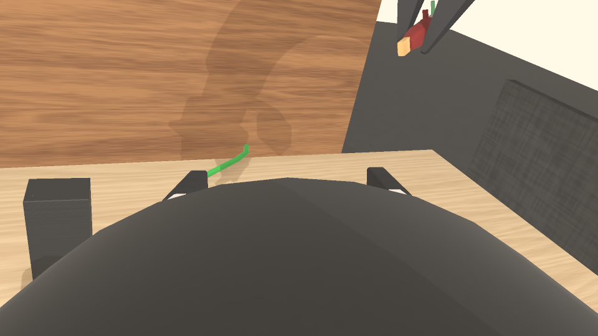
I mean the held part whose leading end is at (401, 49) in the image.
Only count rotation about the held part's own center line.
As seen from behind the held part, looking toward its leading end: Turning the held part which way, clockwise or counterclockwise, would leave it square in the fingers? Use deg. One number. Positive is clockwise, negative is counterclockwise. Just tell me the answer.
-19

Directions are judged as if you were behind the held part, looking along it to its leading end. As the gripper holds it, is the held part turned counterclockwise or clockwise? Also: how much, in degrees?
19 deg clockwise
